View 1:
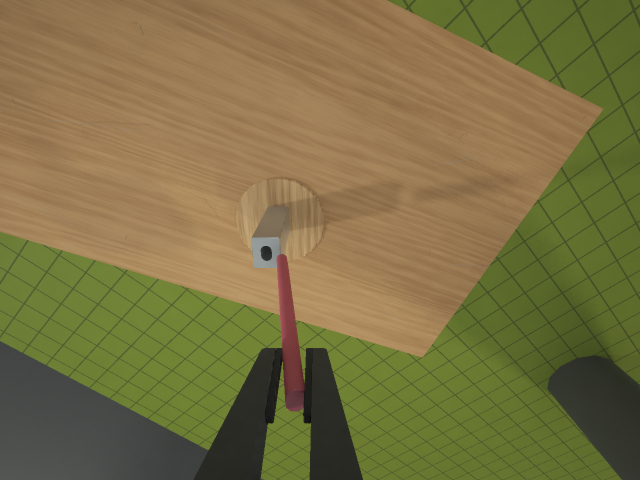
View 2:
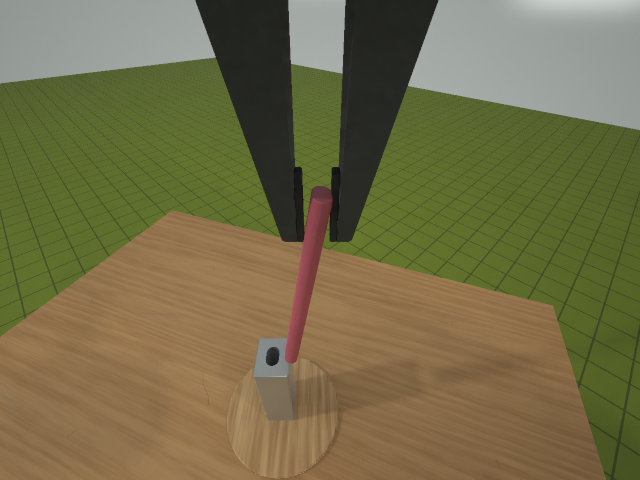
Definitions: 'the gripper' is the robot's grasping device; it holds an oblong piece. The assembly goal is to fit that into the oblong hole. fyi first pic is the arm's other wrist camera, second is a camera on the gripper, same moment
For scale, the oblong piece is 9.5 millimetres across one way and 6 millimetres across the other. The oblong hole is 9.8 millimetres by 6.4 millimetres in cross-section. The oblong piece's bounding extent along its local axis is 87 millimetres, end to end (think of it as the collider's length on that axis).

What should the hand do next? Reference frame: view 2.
Swing the oblong piece's back end 9° to the left, pivoting on its tip. Shift the oblong piece 8.8 mm to the left and 4.3 mm away from the viewer. Then guide it straight in.
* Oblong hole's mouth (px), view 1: [266, 253]
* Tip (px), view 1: [282, 261]
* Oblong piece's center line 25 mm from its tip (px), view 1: [284, 285]
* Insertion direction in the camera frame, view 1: [0.00, -0.42, 0.91]
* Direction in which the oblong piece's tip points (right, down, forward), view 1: [-0.16, -0.41, 0.90]
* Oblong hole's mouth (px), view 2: [272, 356]
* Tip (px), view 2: [291, 354]
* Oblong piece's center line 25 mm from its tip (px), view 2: [297, 323]
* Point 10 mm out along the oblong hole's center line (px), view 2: [270, 345]
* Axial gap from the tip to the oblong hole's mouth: 5.8 mm
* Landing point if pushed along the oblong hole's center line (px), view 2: [292, 360]
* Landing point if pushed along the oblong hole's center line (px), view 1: [283, 256]

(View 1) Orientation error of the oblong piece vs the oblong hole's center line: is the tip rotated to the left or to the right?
Left

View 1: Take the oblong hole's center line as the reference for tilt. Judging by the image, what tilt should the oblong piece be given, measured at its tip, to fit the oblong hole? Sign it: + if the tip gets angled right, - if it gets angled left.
8°
